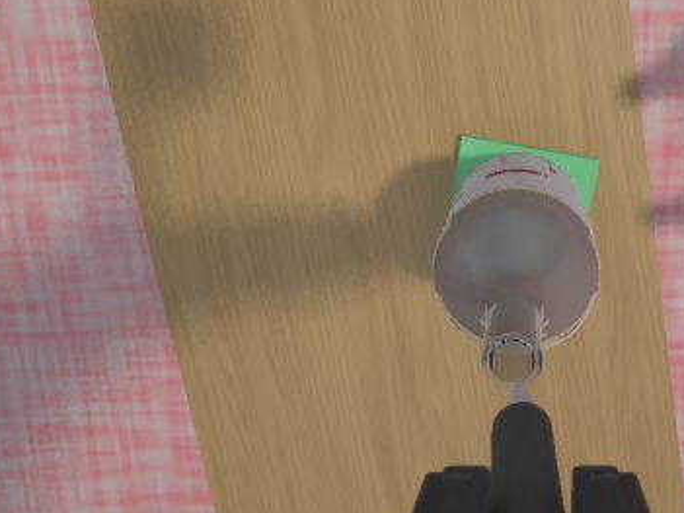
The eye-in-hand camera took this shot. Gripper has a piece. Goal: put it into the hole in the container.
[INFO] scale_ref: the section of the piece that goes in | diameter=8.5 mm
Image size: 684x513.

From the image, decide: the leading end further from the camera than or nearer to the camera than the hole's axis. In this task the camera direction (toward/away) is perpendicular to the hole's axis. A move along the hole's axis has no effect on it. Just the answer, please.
Further

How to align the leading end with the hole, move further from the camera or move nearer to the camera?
Nearer

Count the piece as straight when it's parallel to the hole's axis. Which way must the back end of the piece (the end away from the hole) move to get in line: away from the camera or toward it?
Away from the camera

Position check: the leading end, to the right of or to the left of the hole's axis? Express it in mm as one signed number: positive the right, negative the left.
1.7

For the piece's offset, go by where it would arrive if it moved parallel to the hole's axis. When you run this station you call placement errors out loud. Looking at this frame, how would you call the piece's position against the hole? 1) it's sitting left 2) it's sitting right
2

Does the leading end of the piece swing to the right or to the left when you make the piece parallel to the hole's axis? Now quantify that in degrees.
2.1° right

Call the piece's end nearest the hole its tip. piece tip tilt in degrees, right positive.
-2.1

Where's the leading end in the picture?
(519, 381)

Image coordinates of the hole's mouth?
(512, 361)

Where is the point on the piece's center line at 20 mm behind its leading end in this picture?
(521, 429)

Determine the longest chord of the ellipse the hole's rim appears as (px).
47

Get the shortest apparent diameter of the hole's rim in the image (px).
43

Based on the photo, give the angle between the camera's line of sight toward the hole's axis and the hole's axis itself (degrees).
27.8

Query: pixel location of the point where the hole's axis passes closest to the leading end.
(511, 376)

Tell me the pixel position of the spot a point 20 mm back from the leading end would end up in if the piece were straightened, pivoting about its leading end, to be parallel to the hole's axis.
(517, 437)

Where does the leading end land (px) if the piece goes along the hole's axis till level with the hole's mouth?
(519, 366)
